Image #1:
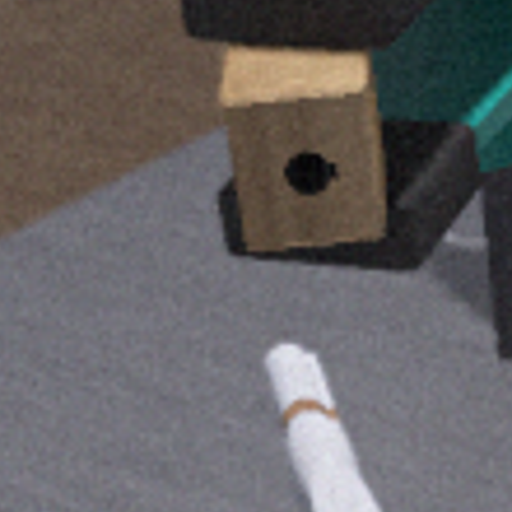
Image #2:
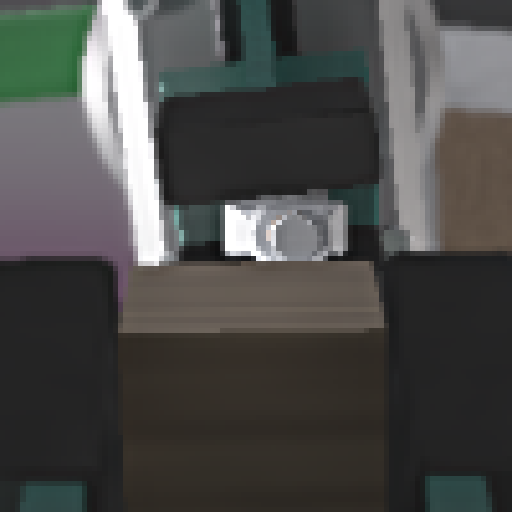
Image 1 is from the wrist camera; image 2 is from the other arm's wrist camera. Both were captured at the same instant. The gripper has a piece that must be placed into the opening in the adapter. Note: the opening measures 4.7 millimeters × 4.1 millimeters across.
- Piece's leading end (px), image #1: (286, 363)
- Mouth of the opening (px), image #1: (308, 173)
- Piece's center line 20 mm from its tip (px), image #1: (327, 484)
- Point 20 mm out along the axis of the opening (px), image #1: (301, 273)
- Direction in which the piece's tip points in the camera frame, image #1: [-0.23, -0.61, 0.76]
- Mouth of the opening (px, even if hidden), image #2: (255, 365)
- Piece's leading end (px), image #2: (296, 240)
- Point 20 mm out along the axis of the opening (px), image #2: (253, 290)
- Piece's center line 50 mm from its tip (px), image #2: (282, 224)
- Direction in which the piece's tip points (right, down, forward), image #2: [0.05, 0.13, -0.99]
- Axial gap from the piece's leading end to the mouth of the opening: 29.5 mm
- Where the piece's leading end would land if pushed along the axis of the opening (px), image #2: (306, 342)
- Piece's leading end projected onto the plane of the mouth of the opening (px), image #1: (297, 208)

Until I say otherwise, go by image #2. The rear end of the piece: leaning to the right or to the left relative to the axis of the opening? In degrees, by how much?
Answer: Left, 1°

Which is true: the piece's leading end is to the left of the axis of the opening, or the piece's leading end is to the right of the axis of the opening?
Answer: Right

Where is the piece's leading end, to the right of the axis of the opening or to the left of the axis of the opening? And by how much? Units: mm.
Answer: Right, 3.4 mm

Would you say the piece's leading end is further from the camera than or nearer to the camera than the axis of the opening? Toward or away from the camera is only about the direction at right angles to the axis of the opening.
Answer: Nearer

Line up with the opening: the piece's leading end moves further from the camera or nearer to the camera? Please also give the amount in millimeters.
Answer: Further, 1.3 mm

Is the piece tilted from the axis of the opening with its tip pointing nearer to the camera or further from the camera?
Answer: Nearer

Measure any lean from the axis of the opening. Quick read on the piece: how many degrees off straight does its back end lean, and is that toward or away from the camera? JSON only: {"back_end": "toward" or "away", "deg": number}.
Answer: {"back_end": "away", "deg": 11}

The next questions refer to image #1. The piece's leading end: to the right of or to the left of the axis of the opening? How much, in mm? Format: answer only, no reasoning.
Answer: Left, 0.7 mm

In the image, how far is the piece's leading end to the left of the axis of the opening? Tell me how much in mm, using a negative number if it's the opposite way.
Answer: 0.7

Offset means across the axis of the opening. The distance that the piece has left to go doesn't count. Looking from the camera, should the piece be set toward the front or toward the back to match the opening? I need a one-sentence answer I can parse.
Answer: It should be set toward the front.

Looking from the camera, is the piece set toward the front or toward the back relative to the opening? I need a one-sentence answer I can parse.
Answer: It is set toward the back.
